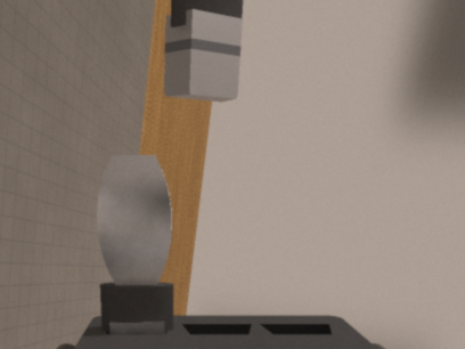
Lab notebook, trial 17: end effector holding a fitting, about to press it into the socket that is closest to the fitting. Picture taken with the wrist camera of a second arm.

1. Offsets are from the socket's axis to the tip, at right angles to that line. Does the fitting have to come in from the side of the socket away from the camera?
Yes

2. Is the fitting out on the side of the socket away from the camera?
Yes
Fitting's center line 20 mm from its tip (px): (207, 10)
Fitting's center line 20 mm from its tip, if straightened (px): (204, 11)
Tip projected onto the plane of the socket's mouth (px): (201, 324)
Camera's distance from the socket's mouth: 15.7 cm
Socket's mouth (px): (218, 329)

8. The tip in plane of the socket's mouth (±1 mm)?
No

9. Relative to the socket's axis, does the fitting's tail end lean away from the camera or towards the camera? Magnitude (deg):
Towards, 1.7 degrees

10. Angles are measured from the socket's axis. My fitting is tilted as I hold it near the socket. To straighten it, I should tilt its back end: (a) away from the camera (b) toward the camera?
a

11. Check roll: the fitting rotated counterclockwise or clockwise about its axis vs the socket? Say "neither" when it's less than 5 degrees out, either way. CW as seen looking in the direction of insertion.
Counterclockwise

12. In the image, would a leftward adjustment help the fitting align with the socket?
No

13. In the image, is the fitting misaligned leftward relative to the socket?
Yes
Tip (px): (203, 98)

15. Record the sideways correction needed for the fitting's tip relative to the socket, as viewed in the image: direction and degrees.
Right, 2.1°
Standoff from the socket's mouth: 61 mm
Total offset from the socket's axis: 7 mm
